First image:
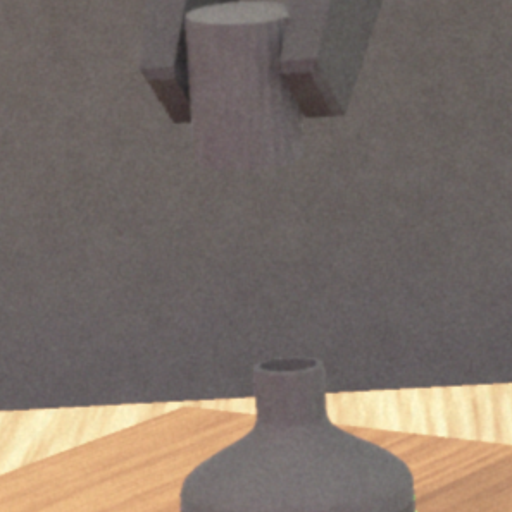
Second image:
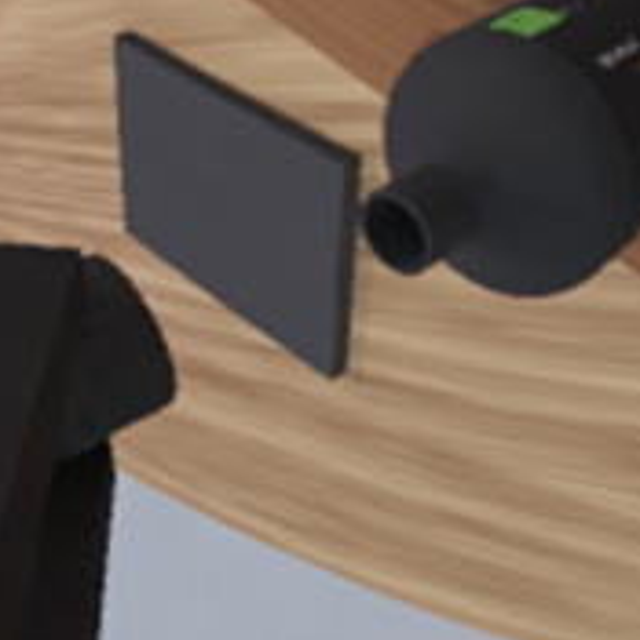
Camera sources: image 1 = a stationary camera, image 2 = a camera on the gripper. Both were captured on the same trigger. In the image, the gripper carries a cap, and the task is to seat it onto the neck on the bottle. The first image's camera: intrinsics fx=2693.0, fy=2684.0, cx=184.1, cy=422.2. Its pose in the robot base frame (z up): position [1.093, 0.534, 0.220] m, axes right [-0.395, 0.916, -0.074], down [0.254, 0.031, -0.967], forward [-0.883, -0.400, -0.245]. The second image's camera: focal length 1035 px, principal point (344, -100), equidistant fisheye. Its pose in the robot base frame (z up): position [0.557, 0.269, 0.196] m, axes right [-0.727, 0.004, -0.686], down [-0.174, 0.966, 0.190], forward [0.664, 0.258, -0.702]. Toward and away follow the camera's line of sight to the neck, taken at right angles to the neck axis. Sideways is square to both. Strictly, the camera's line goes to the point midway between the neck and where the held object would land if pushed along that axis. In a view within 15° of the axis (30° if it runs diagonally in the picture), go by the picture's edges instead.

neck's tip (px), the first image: (288, 364)
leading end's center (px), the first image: (249, 156)
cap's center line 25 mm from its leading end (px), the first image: (241, 21)
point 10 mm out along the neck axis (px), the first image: (284, 312)
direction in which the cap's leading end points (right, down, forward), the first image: [0.06, 0.94, 0.34]
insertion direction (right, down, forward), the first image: [0.07, 0.97, 0.24]
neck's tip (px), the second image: (394, 234)
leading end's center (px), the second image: (128, 330)
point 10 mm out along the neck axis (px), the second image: (344, 264)
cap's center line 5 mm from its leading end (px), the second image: (92, 347)
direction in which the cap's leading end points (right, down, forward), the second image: [0.74, -0.22, 0.63]
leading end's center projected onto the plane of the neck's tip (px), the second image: (365, 203)
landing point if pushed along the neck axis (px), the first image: (263, 371)
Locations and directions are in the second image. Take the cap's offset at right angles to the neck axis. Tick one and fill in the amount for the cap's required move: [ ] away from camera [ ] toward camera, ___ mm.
Toward camera, 1.9 mm
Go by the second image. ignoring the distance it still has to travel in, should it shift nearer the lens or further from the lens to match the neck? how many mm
nearer the lens, 1.9 mm
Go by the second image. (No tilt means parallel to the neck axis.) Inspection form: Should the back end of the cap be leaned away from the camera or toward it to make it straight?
The back end should be leaned 5° toward the camera.
